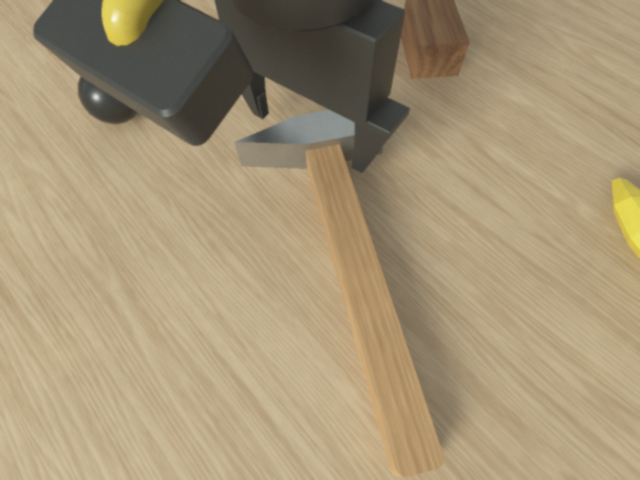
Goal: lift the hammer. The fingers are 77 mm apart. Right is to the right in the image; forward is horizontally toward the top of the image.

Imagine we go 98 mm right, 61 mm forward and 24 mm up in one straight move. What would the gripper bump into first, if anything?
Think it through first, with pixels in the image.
Path of the gripper's tip: (308, 139) to (442, 51)
Height above the table: 15 mm to 39 mm
Nothing is in the way.
Answer: Nothing
